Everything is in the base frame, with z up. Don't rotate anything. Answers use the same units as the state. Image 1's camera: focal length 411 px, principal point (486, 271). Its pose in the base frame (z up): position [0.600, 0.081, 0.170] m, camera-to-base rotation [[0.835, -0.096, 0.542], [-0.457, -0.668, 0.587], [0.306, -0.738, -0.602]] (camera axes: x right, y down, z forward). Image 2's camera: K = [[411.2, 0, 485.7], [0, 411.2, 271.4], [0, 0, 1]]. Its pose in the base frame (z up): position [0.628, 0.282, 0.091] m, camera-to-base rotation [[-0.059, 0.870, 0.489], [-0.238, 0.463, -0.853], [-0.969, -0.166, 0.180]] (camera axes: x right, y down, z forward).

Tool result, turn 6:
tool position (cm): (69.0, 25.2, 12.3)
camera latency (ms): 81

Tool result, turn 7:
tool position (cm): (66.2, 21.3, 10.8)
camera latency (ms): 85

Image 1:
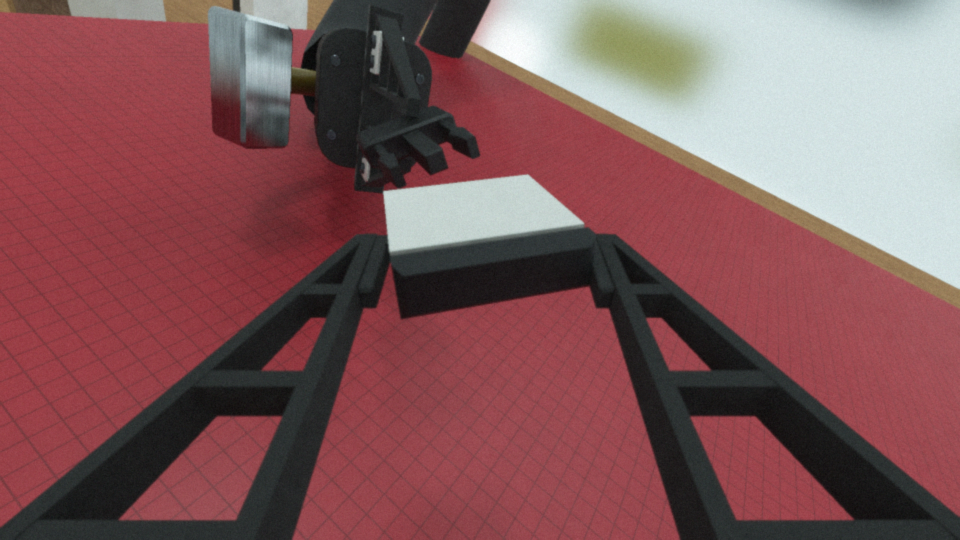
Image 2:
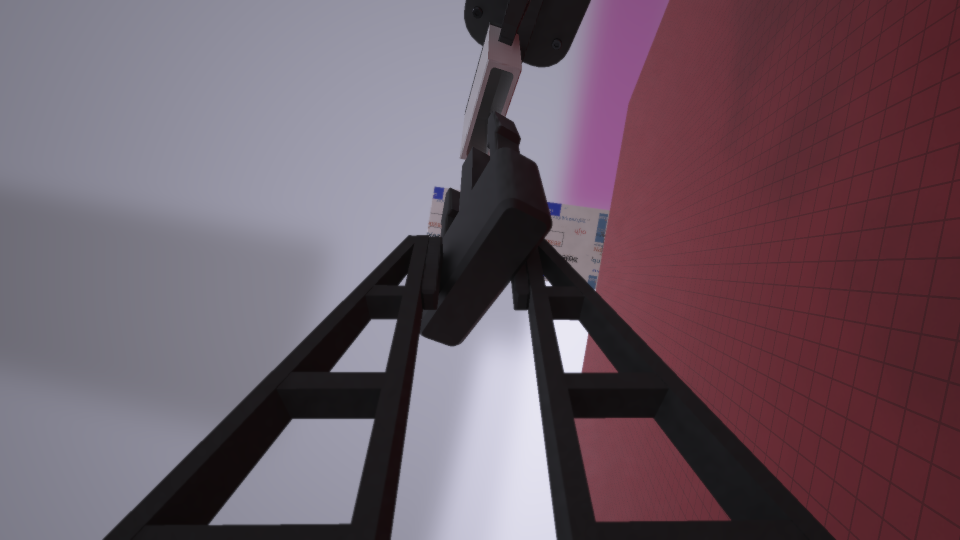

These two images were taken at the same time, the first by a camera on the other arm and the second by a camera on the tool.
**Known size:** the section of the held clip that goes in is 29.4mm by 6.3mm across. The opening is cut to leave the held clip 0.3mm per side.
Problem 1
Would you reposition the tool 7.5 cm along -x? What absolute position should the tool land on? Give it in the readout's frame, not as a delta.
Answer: (58.7, 21.3, 10.8)
